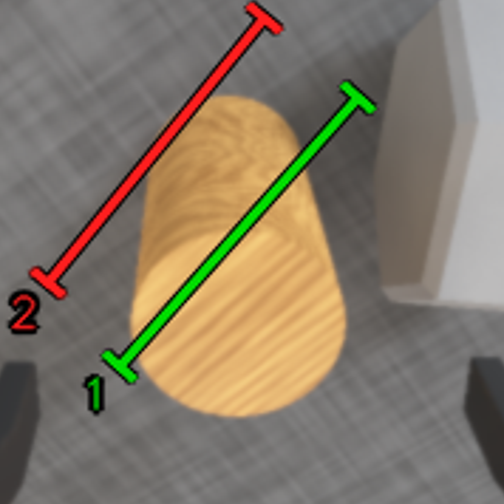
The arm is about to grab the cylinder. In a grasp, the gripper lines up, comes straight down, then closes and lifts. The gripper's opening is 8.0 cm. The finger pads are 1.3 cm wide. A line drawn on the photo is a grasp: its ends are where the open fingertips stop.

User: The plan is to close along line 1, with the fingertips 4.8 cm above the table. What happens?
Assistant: It's held firmly, and lifts cleanly.
